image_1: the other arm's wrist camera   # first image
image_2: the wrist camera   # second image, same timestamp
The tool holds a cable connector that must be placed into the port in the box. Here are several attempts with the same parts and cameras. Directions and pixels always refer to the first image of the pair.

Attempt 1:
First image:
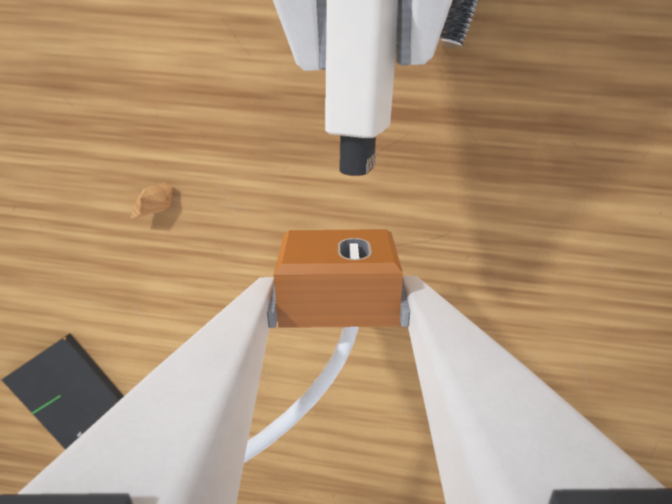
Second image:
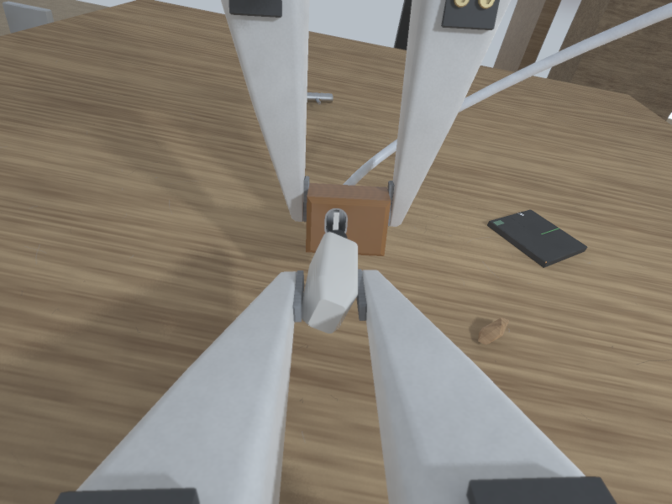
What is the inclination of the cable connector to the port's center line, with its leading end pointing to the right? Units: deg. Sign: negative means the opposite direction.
-2
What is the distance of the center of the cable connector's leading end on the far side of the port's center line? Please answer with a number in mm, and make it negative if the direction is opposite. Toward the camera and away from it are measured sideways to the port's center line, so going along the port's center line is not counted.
-2.5
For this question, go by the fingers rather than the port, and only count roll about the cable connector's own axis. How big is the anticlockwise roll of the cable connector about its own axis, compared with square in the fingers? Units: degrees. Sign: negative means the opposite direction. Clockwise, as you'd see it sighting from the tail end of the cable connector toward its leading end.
-25
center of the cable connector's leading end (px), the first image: (356, 169)
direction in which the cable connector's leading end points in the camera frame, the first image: [-0.02, 0.89, 0.46]

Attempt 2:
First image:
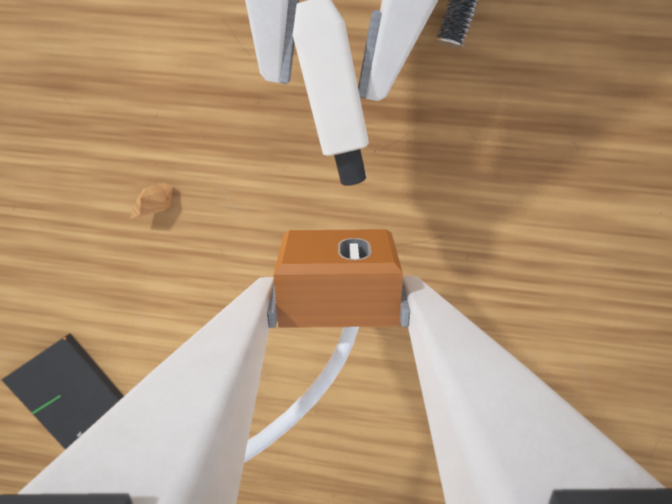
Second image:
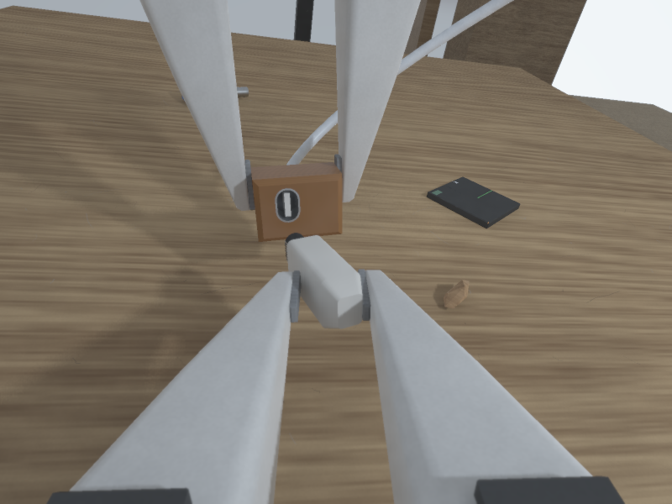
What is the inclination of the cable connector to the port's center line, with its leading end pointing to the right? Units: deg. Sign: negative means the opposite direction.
13
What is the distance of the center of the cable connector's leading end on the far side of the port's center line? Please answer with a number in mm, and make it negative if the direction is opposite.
9.6
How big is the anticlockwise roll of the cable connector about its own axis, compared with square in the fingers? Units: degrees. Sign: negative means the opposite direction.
0
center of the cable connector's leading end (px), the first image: (353, 178)
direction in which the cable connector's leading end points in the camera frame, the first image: [0.23, 0.86, 0.46]

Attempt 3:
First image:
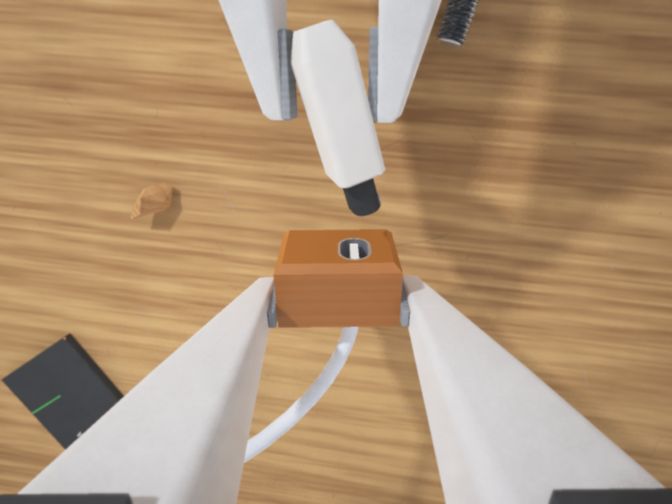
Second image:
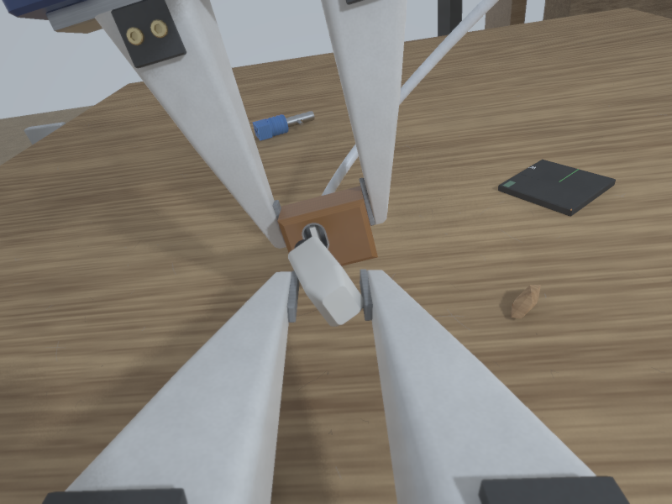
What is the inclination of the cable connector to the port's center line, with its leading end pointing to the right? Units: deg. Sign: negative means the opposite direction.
16
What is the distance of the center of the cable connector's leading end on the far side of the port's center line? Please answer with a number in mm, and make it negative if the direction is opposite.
-0.5
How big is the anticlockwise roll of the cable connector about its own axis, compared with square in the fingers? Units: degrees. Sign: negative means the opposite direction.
31
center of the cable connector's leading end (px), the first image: (364, 207)
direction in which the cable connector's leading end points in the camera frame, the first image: [0.28, 0.83, 0.48]

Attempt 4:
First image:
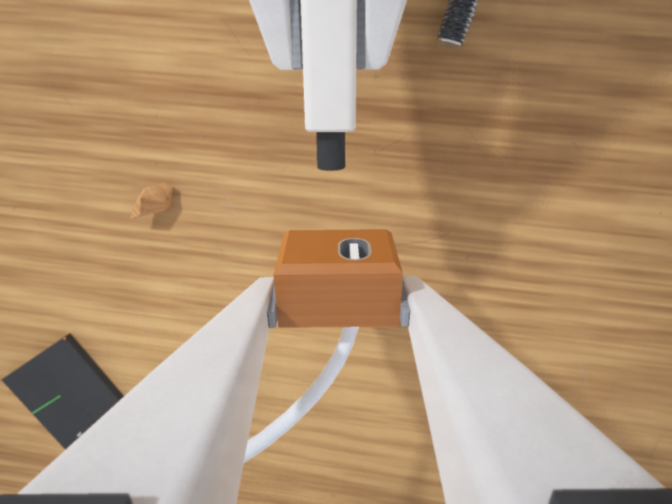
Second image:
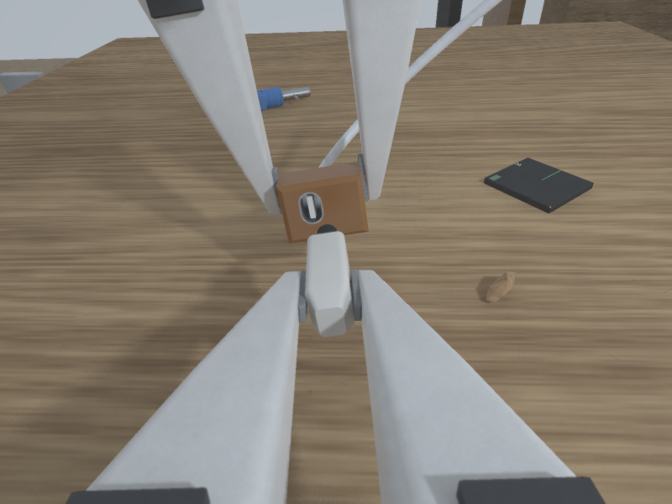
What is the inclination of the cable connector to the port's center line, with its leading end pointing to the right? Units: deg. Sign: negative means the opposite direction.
0
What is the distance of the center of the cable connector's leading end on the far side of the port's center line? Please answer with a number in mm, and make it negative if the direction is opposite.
3.5
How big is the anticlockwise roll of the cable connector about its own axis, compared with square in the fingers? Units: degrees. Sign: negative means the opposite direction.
8
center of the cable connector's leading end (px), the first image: (331, 166)
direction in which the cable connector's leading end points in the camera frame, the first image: [0.01, 0.92, 0.39]

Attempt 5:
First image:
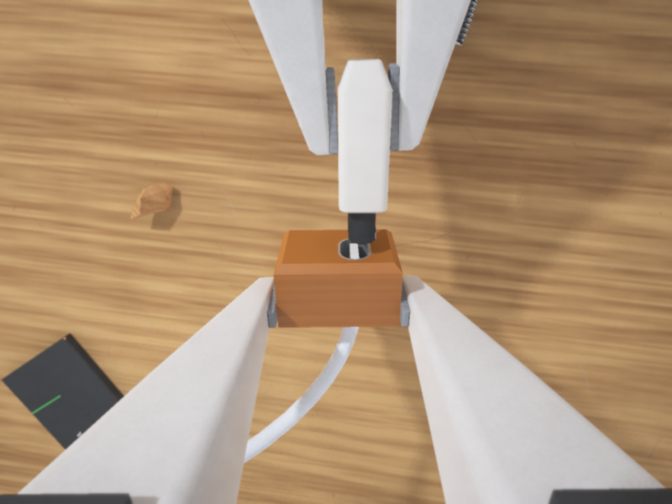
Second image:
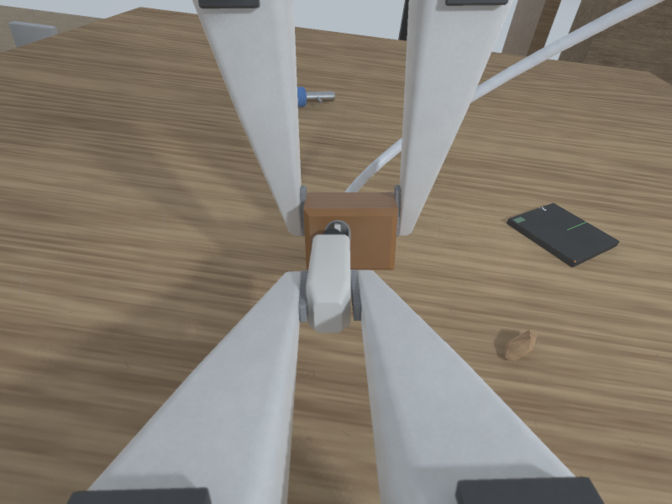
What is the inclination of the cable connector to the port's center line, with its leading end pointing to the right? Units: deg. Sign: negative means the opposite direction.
0
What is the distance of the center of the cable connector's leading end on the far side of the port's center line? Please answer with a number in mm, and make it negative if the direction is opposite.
0.3
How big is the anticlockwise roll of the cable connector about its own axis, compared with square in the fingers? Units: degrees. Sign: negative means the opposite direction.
0
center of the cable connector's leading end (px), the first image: (361, 235)
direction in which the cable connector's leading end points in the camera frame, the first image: [0.01, 0.89, 0.45]
